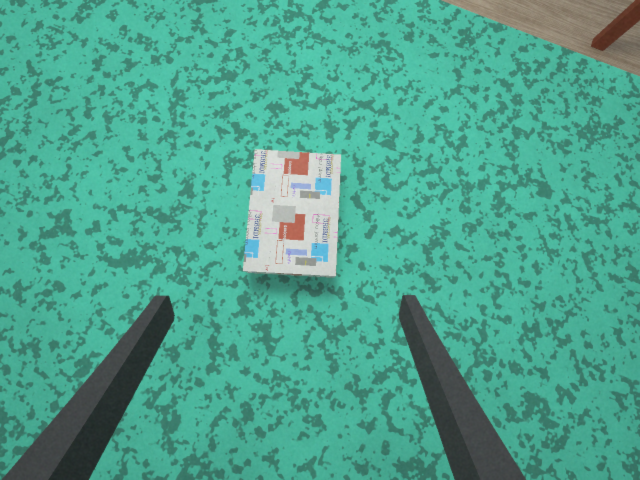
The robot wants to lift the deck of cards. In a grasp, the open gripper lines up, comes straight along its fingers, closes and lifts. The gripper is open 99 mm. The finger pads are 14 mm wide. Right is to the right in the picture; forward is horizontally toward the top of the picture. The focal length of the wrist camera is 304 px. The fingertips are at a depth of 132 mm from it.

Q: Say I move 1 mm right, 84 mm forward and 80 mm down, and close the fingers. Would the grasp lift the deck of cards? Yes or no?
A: Yes
